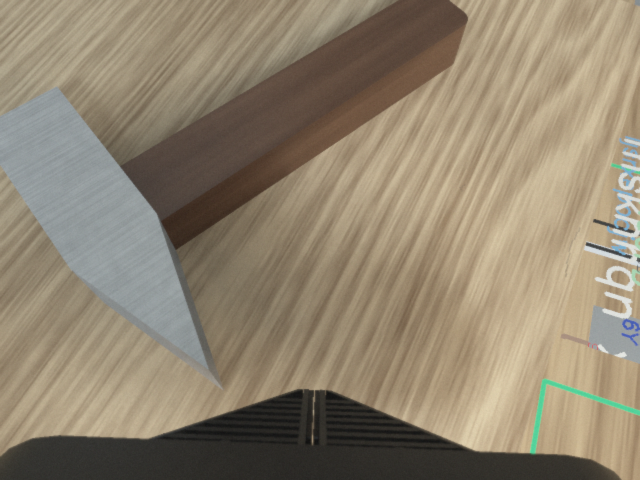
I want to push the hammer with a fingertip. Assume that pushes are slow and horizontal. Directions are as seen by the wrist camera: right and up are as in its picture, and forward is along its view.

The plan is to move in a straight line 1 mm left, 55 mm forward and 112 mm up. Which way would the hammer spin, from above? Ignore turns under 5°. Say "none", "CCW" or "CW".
CCW
